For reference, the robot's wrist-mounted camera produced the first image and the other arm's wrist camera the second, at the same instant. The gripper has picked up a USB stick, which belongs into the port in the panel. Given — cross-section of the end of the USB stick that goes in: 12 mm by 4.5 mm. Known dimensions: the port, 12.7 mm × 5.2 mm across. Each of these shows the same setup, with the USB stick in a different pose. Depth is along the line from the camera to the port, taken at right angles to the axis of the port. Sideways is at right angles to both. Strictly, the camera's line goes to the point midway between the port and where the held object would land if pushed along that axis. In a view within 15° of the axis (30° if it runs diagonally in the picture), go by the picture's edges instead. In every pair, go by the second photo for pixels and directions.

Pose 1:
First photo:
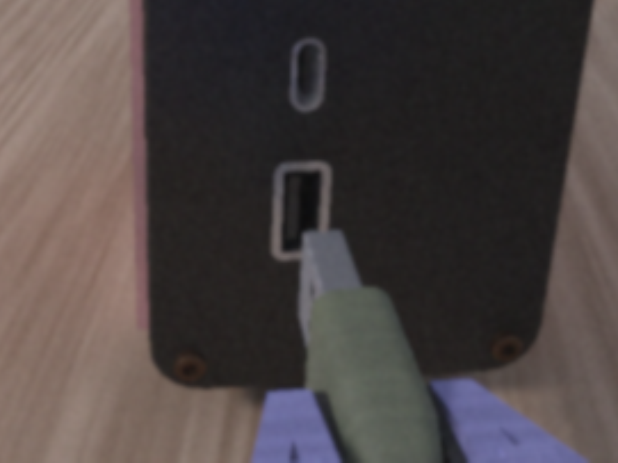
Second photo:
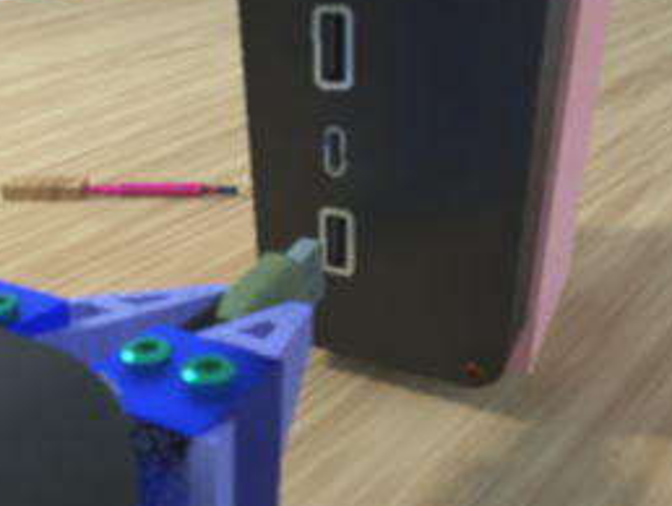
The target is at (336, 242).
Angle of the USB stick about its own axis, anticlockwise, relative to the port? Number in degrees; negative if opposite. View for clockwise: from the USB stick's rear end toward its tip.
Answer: 0

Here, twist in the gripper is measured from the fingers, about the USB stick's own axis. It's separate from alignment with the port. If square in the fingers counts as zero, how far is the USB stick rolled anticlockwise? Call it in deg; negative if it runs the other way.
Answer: 0

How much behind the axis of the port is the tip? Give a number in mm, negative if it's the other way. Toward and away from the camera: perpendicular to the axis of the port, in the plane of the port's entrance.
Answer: 0.0
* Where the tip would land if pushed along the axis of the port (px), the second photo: (336, 242)

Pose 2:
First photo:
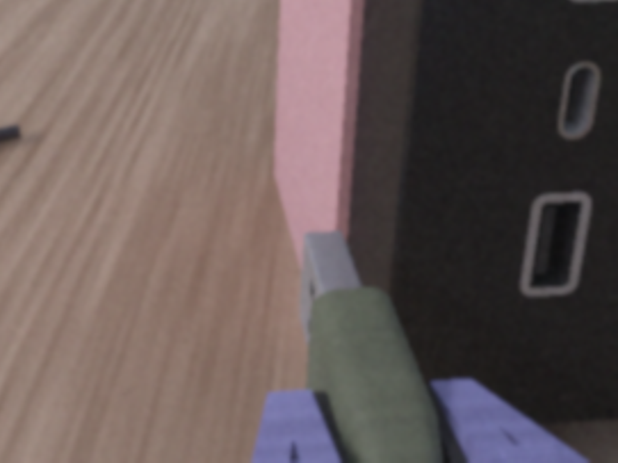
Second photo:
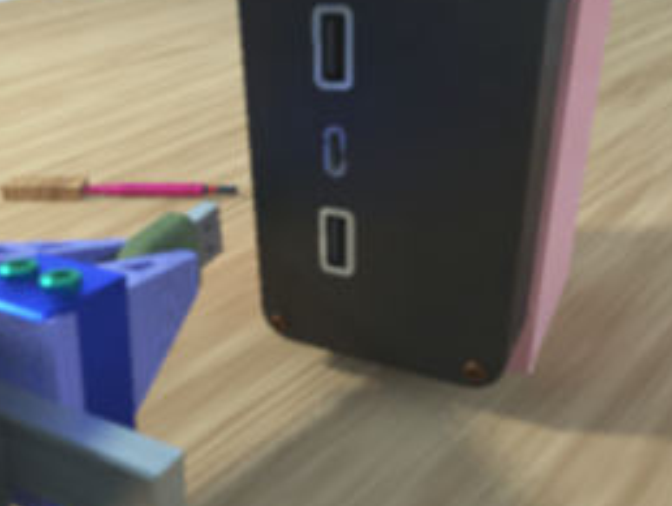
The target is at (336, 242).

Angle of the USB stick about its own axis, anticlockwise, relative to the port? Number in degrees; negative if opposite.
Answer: 0

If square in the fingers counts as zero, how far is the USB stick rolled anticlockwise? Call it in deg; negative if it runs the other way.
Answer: 0

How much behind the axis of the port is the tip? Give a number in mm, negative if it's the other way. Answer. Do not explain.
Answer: 21.2
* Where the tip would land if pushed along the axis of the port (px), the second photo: (217, 223)

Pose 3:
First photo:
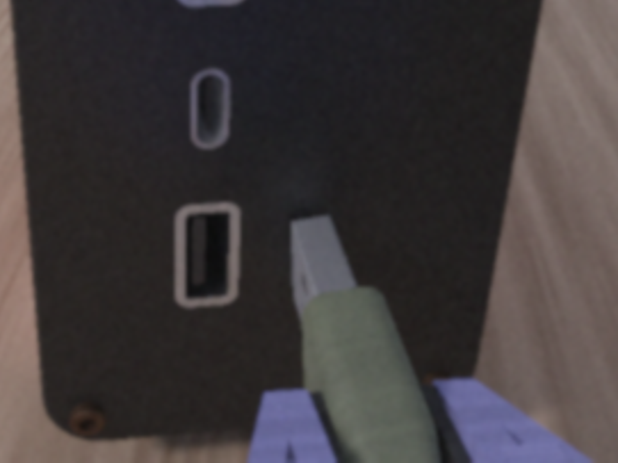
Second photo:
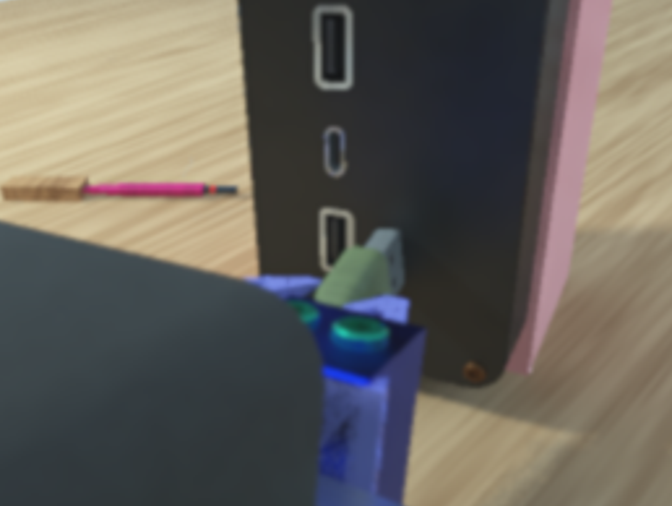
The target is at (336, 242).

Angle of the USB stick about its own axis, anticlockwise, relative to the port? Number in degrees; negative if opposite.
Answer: 5

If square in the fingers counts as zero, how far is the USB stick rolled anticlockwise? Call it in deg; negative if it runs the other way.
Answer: 5

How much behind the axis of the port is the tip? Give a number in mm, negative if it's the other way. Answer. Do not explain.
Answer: -6.5
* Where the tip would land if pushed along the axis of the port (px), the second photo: (392, 254)

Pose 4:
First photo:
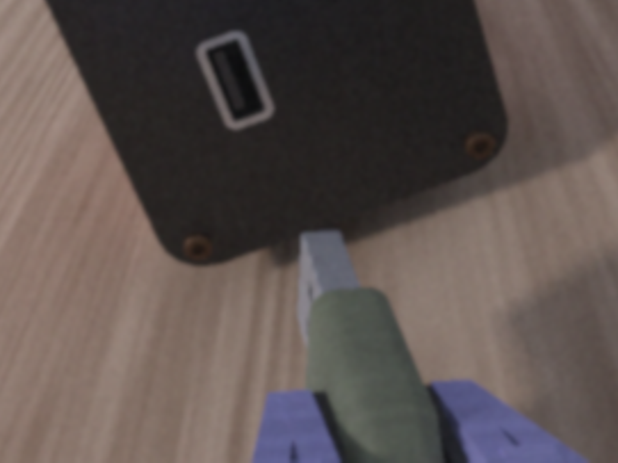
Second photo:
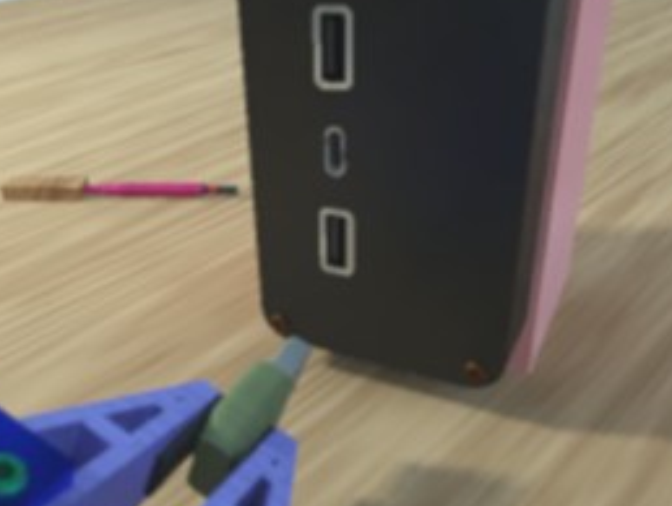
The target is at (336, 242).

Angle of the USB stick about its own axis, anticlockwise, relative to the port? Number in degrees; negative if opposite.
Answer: -20

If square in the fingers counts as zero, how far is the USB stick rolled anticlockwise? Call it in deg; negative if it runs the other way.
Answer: 0

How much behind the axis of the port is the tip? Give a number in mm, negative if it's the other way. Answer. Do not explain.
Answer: 9.4
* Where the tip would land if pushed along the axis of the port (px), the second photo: (347, 298)

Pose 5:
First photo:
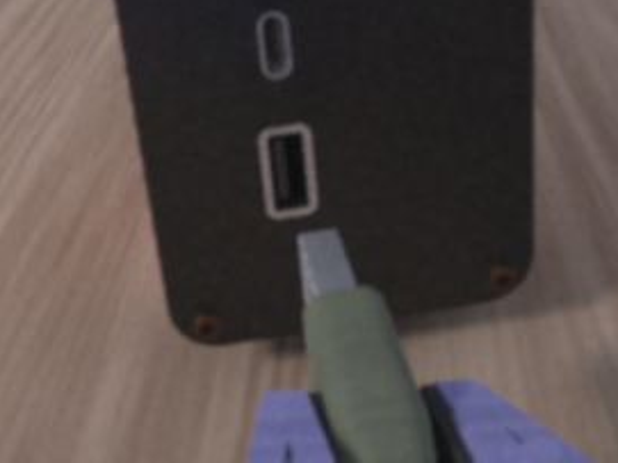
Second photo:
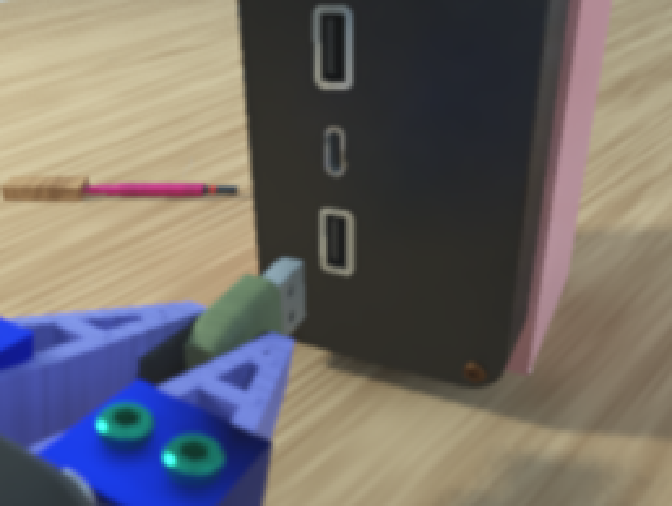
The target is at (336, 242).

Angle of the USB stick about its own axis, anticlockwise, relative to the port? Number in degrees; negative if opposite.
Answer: 0

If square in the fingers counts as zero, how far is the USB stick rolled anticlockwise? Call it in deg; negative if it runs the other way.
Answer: 7

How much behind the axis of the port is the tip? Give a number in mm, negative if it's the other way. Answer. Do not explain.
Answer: -0.3
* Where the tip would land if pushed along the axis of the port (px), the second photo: (337, 241)
